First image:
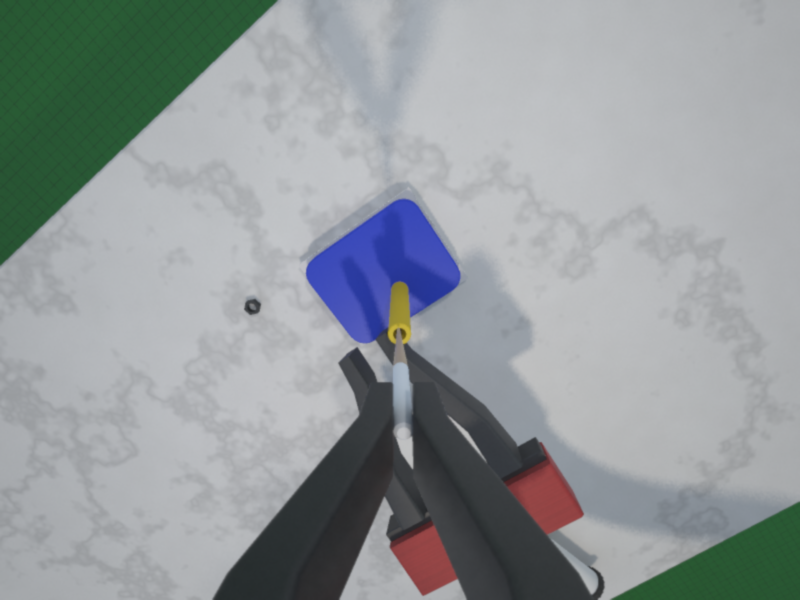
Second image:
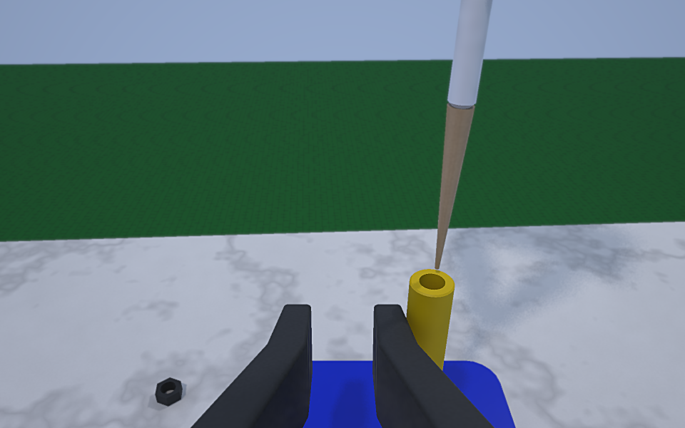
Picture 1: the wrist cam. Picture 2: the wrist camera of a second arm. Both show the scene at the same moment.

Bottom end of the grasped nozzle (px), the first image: (398, 328)
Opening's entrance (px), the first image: (399, 334)
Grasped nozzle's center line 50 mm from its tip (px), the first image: (400, 377)
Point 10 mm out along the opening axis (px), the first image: (399, 342)
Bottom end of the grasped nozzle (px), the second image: (436, 268)
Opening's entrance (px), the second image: (432, 281)
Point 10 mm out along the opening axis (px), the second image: (436, 248)
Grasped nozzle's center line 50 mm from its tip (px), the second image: (466, 71)
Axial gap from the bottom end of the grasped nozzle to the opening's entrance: 0.2 cm
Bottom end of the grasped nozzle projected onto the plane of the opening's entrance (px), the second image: (436, 273)
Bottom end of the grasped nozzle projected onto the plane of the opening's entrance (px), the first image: (398, 327)
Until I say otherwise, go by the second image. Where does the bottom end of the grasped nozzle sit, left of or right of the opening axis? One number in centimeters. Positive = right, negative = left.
0.1
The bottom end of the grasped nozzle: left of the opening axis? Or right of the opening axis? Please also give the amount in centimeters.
Right, 0.1 cm
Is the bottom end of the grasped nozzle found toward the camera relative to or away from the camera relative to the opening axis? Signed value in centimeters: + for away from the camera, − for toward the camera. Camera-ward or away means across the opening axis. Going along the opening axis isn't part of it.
0.4
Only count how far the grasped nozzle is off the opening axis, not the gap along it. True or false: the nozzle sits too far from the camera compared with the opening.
True
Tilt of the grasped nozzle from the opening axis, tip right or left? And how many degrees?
Left, 1°
